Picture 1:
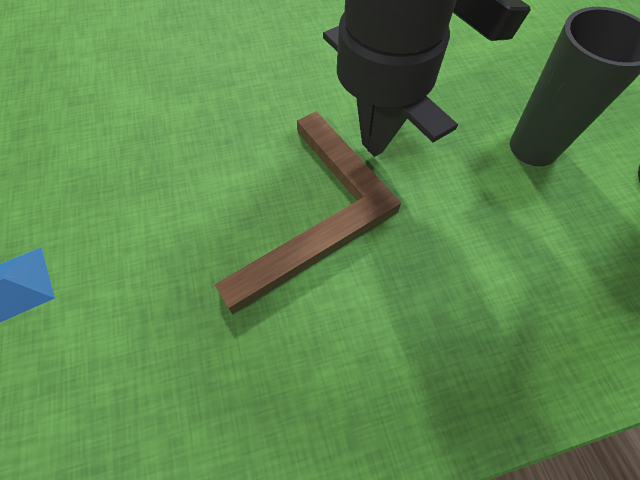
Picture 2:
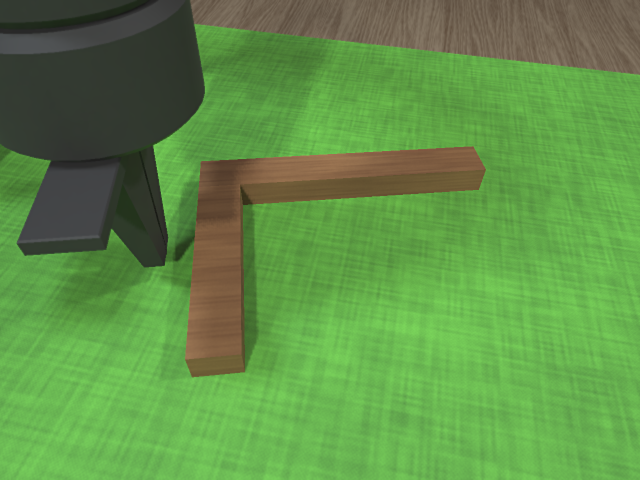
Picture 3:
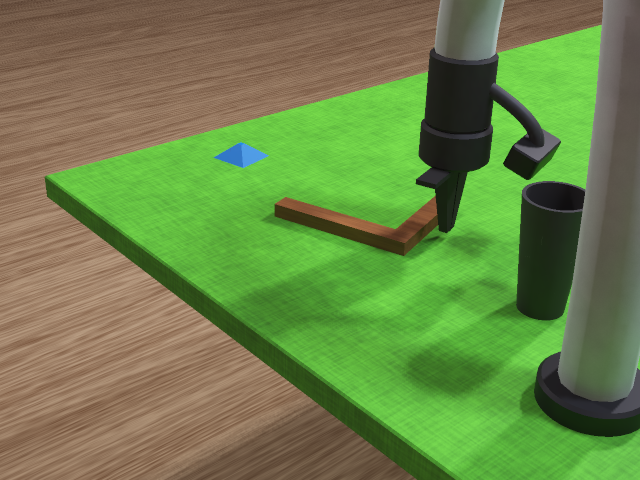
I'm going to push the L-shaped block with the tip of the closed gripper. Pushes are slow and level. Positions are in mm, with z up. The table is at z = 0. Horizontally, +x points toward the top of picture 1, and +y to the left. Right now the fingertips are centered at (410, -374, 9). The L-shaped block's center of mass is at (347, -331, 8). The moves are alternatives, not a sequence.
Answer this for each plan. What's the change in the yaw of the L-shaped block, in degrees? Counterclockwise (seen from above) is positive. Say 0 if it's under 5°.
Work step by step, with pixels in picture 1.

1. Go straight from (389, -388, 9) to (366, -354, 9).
Center of mass: (323, 208)
Path: (389, 167) to (351, 189)
Looking along the push, its line passes 2 mm right of the center of mass.
That leaves almost no lever to turn it.
Answer: 0

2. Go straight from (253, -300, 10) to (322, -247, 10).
Center of mass: (323, 208)
Path: (280, 319) to (217, 233)
Looking along the push, its line passes 82 mm left of the center of mass.
Pushing on the left turns it clockwise.
Answer: -32
